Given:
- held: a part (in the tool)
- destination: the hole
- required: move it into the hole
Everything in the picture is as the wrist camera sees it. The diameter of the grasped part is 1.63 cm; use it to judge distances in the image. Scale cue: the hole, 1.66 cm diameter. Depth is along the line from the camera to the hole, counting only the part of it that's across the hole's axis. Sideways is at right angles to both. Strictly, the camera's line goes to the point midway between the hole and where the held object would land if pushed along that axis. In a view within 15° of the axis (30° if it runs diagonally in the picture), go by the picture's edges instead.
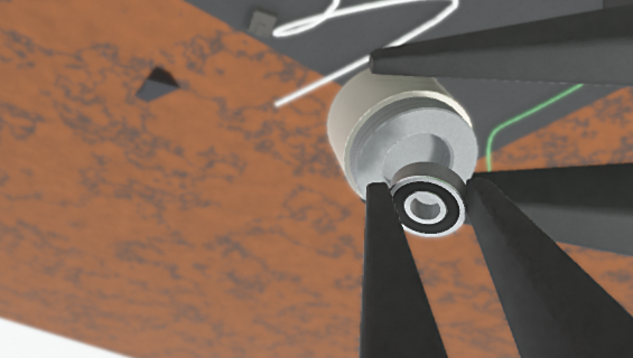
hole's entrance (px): (417, 165)
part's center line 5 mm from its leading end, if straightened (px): (437, 206)
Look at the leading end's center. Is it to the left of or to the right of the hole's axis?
left
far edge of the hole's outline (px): (432, 188)
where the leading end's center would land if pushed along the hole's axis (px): (404, 155)
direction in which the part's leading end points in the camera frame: [0.31, -0.54, 0.79]
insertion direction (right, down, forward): [-0.17, -0.46, 0.87]
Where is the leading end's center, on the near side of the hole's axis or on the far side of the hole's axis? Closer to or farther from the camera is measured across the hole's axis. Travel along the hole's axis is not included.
near side
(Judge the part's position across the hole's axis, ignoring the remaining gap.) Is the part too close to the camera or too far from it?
Too close
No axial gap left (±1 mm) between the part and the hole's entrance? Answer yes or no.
no
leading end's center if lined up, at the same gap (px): (443, 202)
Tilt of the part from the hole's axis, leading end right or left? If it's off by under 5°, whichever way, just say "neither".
right
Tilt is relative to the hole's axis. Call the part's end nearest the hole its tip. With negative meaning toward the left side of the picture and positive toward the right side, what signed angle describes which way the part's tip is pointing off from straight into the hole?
+26°
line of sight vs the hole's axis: 38°
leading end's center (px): (428, 193)
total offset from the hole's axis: 4.7 mm
